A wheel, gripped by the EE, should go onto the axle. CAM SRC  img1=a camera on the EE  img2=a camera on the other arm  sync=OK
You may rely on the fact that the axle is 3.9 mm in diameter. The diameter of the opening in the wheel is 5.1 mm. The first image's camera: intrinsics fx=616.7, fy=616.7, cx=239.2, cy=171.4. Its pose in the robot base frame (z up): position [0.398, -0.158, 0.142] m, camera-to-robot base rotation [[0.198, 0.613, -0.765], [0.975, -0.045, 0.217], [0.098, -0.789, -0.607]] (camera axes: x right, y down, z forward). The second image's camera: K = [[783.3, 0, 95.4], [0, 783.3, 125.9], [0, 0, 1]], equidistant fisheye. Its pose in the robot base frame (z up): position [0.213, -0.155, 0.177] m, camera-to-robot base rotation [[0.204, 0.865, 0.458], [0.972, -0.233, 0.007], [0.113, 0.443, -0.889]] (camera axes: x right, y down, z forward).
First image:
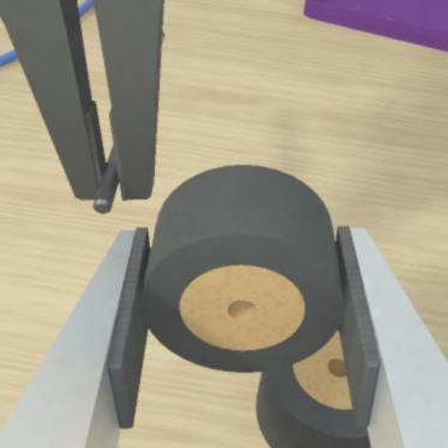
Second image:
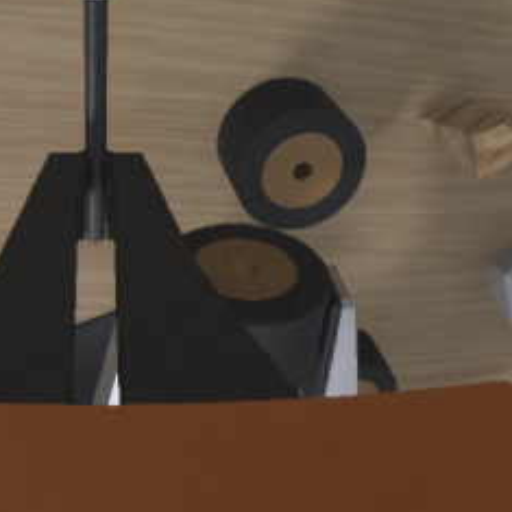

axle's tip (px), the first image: (101, 208)
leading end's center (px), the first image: (244, 234)
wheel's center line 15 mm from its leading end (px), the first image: (242, 290)
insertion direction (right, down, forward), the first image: [0.01, -0.57, 0.82]
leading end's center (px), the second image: (245, 267)
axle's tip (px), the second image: (95, 238)
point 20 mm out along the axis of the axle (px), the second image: (95, 321)
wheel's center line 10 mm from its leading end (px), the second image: (239, 307)
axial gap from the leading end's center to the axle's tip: 7.5 mm
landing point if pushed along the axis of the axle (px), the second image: (249, 235)
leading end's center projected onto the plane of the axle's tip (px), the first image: (244, 210)
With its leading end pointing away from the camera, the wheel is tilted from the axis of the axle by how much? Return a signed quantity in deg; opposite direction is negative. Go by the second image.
-1
